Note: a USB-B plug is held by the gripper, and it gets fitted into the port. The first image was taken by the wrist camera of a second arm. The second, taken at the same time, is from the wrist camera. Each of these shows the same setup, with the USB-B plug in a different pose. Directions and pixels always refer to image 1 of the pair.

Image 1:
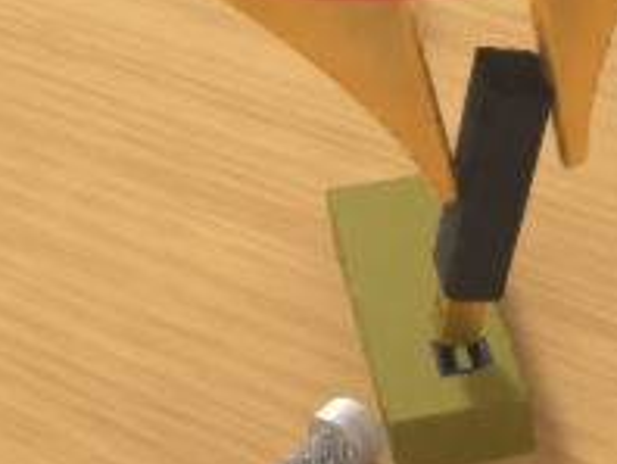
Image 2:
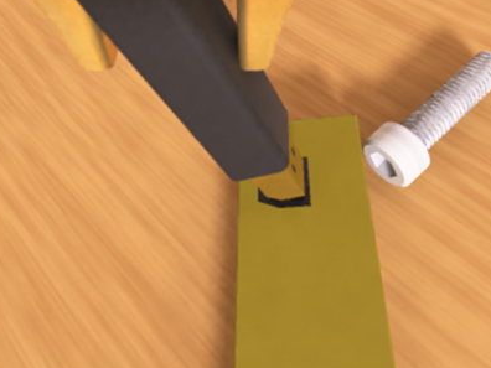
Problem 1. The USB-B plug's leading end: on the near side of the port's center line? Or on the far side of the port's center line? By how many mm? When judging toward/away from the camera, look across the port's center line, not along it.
far side, 1.6 mm
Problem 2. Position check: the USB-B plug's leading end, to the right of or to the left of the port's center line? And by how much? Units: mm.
left, 0.9 mm
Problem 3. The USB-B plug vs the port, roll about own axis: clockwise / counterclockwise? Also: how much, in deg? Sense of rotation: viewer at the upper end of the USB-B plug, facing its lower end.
0°

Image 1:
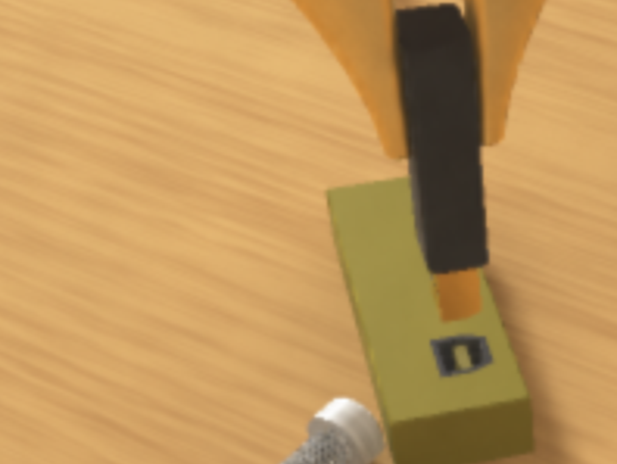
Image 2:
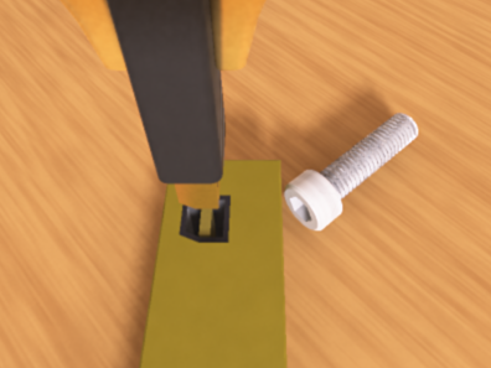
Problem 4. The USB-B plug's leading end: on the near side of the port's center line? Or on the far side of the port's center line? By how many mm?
0.0 mm
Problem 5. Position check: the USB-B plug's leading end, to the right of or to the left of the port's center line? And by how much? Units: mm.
0.0 mm
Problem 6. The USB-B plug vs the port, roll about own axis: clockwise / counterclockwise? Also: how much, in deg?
0°
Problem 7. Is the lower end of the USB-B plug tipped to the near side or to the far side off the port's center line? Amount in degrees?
0°
